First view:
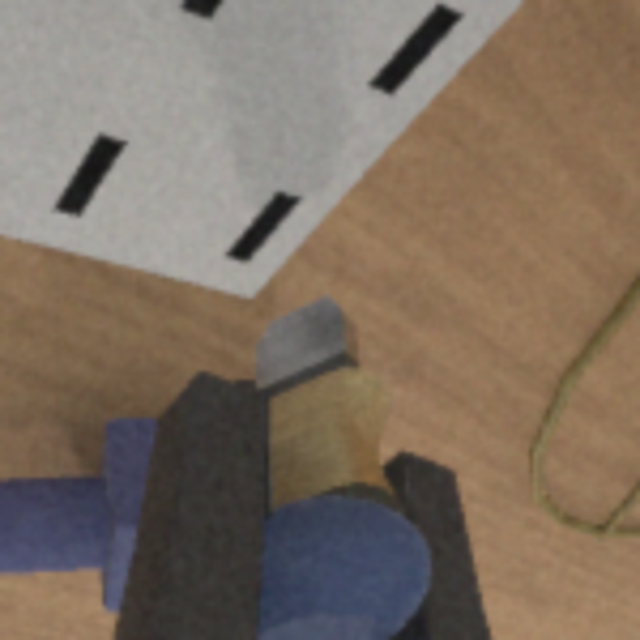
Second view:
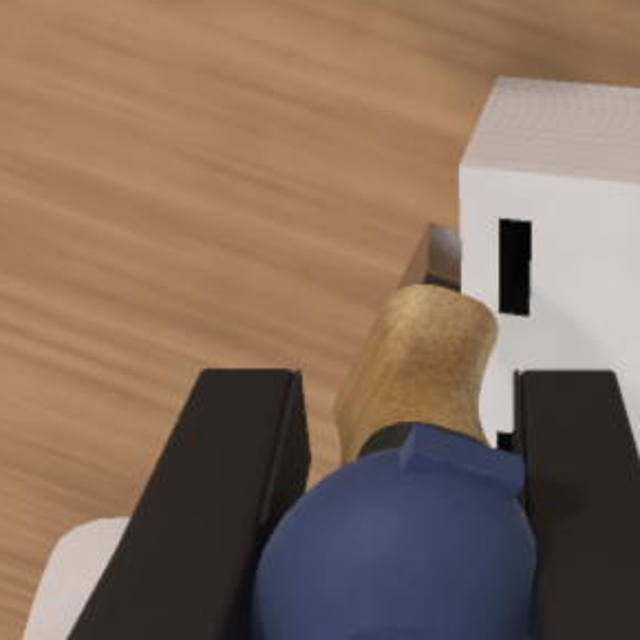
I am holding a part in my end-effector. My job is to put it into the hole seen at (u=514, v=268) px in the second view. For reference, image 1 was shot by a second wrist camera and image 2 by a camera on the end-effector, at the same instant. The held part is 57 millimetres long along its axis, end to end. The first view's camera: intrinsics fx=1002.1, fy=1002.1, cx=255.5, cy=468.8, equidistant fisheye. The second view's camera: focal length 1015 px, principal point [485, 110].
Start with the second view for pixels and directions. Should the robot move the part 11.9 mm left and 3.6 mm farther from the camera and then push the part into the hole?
No. That move goes the wrong way. Tilt the part's back end 11.1 degrees left, pivoting on its tip. Twist it 23.7 degrees counterclockwise, as seen from its back end. Shift the part 11.9 mm right and 3.6 mm farther from the camera. Then guide it straight in.
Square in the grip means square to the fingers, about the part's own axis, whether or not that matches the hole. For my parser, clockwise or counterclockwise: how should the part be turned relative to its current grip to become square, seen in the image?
counterclockwise
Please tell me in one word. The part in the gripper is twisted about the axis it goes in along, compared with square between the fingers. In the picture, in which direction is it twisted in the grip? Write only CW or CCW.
CW
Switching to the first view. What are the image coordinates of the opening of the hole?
[262, 228]
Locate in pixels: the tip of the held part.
[303, 313]
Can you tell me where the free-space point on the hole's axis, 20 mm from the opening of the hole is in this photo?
[283, 331]
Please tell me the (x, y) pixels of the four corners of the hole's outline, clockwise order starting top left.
[277, 190], [302, 198], [247, 263], [223, 256]
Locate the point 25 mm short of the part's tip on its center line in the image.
[309, 439]
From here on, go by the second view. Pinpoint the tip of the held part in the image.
[423, 257]
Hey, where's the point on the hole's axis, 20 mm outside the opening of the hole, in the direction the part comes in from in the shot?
[486, 366]
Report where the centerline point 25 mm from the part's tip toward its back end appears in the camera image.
[411, 400]
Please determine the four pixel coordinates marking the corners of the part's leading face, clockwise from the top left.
[429, 222], [450, 229], [418, 290], [398, 283]
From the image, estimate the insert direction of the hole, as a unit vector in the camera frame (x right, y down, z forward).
[0.19, -0.45, 0.87]
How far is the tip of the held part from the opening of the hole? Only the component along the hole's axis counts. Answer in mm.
8.9 mm
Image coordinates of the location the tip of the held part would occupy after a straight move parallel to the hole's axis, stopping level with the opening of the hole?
[440, 219]
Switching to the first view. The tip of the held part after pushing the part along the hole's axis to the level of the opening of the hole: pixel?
[294, 271]
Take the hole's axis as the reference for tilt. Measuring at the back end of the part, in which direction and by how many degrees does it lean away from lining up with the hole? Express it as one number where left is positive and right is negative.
+7.1°
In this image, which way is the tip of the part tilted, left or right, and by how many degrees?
Right, 7.1 degrees
